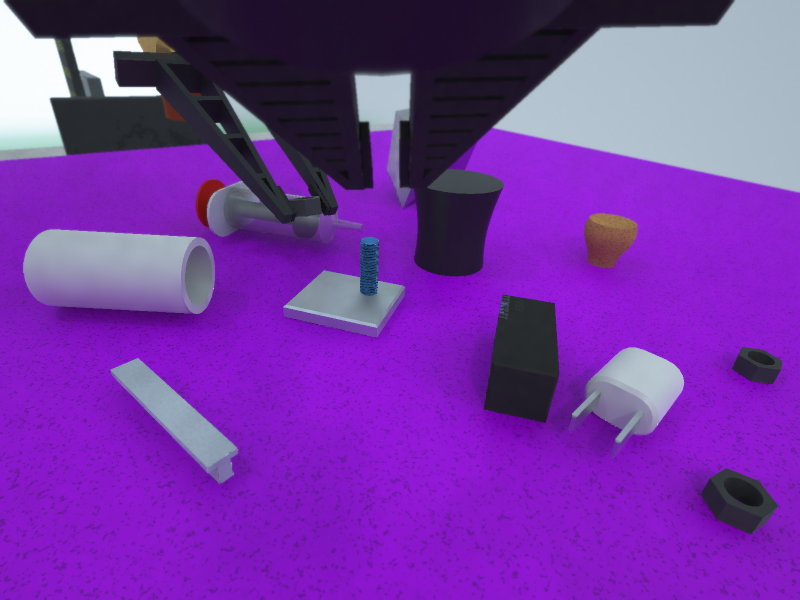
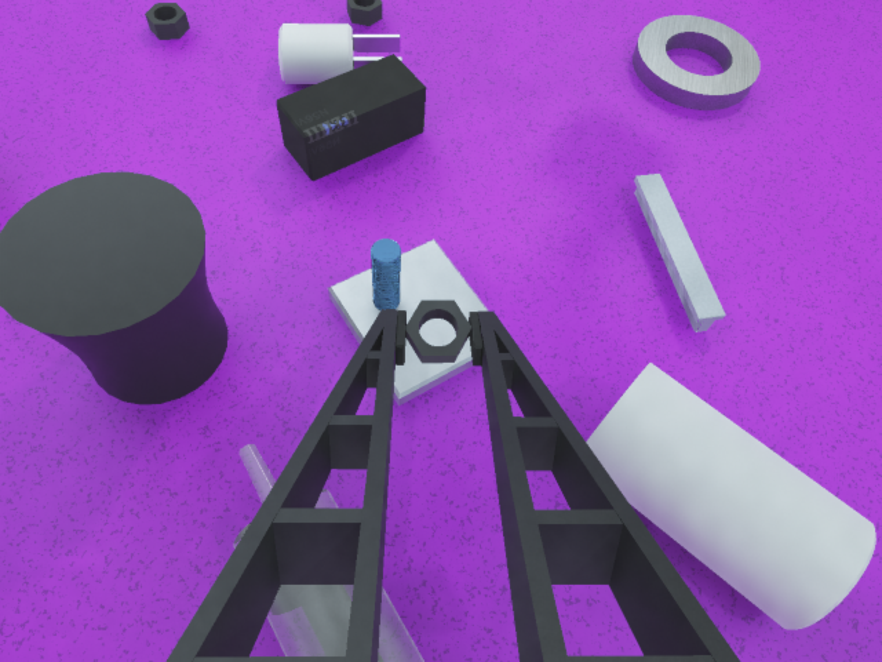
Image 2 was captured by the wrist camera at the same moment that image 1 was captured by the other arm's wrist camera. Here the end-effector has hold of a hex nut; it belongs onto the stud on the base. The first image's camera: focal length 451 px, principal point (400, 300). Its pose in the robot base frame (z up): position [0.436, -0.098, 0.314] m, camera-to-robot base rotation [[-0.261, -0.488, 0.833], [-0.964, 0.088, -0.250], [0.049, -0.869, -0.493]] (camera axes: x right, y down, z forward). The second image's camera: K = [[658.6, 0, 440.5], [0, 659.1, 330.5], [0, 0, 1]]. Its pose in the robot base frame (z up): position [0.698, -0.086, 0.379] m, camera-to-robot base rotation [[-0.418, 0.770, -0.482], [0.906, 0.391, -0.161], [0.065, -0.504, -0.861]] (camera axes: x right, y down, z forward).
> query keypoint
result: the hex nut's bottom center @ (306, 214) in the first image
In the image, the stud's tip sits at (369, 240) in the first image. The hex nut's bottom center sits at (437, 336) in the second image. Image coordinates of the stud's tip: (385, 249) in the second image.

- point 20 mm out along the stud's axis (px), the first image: (370, 192)
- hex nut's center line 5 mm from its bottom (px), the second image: (438, 329)
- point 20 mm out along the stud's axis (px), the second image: (385, 197)
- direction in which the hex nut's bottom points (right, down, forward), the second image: [-0.04, 0.29, 0.96]
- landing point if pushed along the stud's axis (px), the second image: (436, 347)
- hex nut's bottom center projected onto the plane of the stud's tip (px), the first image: (307, 225)
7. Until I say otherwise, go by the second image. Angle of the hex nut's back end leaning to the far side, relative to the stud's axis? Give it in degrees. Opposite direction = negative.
-13
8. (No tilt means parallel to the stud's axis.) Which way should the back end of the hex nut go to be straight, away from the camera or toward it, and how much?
Away from the camera, 13 degrees.
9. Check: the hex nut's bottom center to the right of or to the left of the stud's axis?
right
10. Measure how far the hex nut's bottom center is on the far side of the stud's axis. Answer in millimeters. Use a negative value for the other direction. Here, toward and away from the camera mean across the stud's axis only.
-27.9
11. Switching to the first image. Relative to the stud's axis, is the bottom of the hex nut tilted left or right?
right
